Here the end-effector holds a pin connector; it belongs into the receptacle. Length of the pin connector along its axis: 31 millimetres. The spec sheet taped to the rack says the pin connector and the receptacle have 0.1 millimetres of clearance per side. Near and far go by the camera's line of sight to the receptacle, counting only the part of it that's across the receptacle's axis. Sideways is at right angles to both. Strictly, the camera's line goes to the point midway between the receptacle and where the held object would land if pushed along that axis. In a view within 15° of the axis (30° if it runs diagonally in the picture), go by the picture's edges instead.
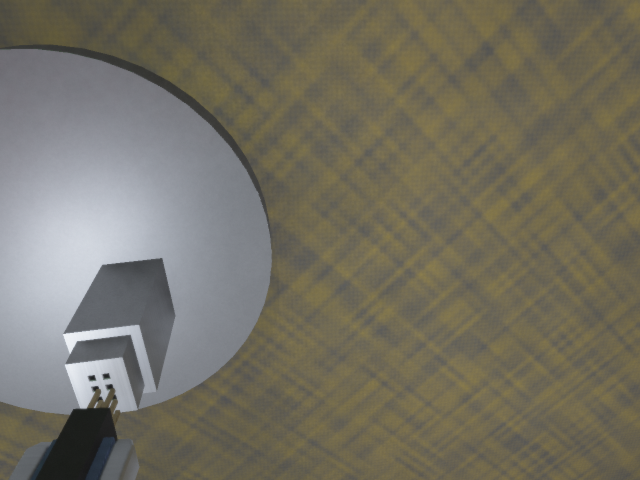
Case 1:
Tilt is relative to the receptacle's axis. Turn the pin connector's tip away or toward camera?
away
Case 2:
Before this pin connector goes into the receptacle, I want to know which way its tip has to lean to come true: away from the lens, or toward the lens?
Away from the lens
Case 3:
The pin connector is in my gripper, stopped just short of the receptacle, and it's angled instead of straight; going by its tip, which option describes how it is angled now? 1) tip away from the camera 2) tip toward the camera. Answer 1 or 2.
2
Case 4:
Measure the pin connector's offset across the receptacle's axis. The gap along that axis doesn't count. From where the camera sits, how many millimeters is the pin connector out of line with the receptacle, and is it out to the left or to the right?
2 mm, to the right
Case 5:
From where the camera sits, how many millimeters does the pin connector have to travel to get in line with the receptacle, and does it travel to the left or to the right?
2 mm, to the left
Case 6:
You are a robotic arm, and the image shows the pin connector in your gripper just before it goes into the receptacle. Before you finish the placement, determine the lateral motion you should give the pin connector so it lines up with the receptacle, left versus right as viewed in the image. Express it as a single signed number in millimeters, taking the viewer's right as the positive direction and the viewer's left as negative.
-2 mm
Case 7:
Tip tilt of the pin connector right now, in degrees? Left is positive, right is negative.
-4°
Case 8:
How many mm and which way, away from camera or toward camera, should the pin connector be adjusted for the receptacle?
1 mm toward the camera.
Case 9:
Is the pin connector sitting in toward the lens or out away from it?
out
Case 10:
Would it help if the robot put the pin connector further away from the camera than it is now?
No
